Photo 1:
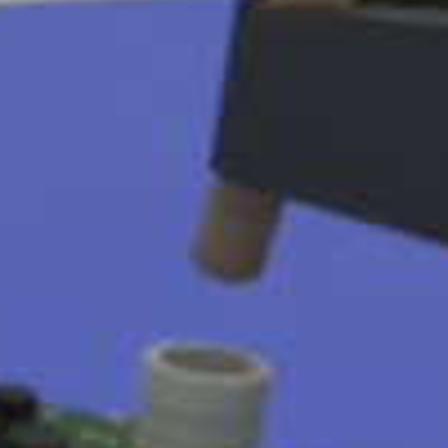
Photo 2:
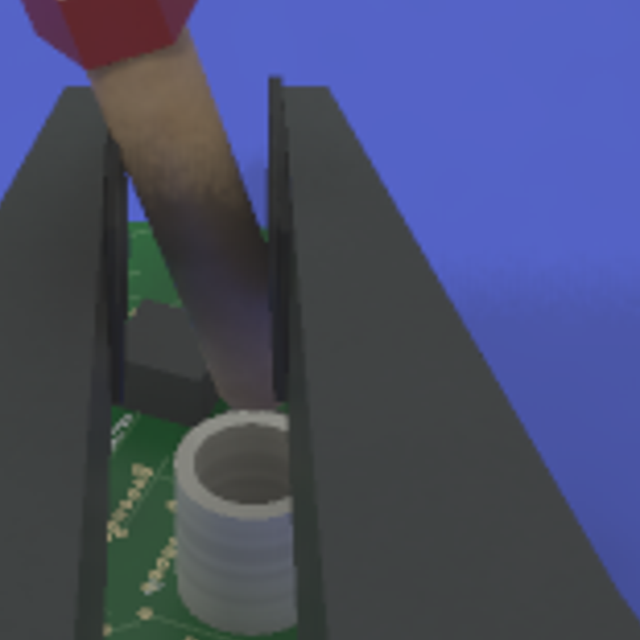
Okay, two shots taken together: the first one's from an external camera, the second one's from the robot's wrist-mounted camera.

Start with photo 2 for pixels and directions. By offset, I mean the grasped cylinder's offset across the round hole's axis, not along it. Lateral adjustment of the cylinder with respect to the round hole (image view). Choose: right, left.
Left
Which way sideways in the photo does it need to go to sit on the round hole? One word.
left
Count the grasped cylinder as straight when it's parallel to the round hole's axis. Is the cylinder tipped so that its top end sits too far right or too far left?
left
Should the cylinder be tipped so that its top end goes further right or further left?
right
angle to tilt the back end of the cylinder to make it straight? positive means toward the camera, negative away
-9°
